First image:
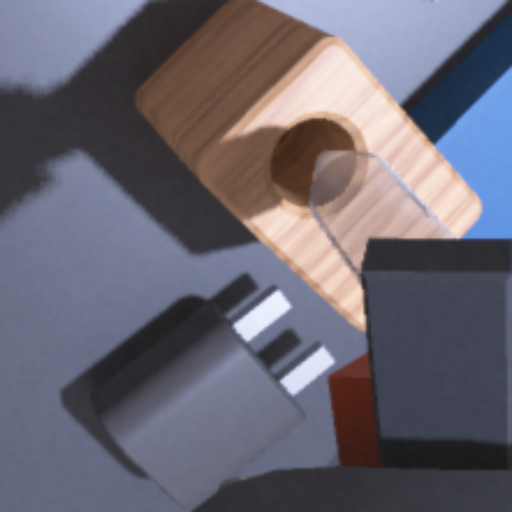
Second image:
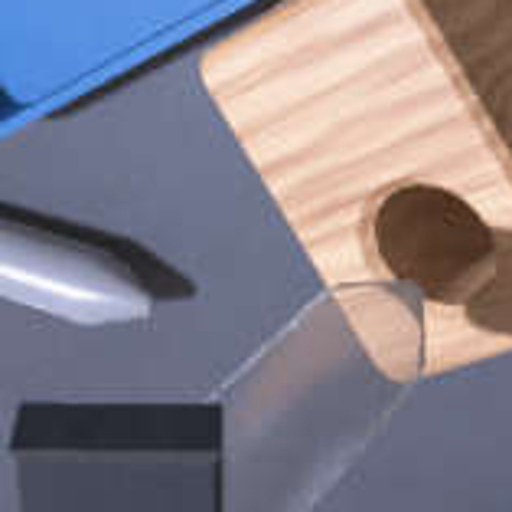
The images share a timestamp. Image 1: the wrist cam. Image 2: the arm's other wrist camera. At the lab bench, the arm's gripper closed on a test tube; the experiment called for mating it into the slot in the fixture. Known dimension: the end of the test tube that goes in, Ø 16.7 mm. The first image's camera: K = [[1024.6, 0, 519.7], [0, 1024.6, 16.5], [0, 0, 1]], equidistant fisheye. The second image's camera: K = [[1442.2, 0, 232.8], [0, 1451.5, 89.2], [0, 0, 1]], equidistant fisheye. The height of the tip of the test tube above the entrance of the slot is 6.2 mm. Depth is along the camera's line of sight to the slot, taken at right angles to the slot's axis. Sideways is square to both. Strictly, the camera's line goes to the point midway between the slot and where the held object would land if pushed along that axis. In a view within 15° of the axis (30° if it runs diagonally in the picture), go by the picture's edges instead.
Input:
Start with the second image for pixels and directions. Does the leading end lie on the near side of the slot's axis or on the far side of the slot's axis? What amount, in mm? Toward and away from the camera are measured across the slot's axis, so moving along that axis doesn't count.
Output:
2 mm to the far side
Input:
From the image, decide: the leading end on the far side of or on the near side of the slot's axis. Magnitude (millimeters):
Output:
2 mm to the far side
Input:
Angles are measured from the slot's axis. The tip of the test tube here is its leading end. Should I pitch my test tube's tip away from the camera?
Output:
No.
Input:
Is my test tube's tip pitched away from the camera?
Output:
Yes.
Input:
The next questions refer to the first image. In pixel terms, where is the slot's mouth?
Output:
(317, 165)
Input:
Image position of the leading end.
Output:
(327, 160)
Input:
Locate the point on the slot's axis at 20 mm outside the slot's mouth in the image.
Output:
(359, 197)
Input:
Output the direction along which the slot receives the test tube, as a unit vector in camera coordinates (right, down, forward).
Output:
[-0.54, -0.16, 0.82]
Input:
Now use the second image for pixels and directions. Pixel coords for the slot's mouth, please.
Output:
(429, 251)
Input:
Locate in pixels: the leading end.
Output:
(409, 294)
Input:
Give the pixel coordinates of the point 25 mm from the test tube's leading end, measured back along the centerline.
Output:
(330, 378)
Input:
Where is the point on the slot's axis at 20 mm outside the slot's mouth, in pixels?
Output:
(359, 326)
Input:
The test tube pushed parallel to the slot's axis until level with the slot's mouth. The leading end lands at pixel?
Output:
(429, 271)
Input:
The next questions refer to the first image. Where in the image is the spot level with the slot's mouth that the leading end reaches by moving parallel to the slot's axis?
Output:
(315, 151)
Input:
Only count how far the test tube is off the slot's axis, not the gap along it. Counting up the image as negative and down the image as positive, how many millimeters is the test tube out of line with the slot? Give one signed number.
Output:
-3 mm
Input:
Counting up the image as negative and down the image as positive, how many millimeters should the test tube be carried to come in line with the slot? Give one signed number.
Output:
+3 mm
